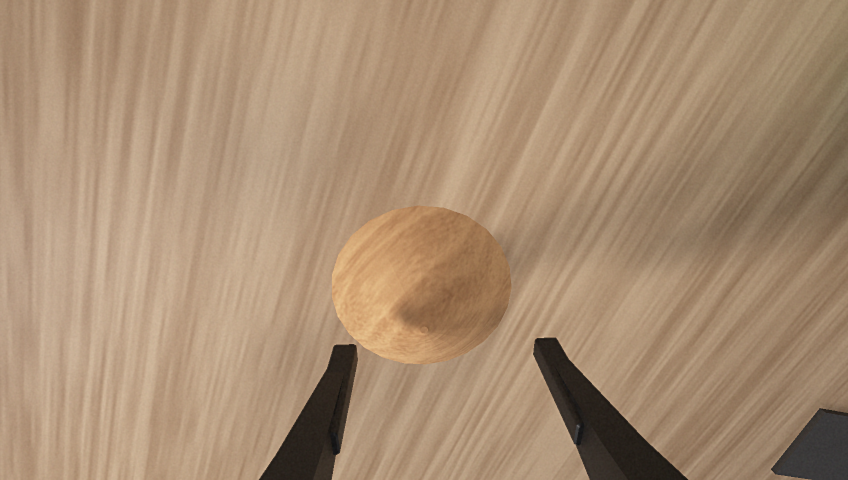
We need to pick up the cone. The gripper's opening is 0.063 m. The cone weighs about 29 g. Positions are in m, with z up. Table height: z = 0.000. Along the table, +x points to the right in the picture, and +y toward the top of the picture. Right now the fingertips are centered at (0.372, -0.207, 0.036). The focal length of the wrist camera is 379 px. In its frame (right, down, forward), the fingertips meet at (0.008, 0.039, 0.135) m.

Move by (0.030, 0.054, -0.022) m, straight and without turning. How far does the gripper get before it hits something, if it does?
All the way
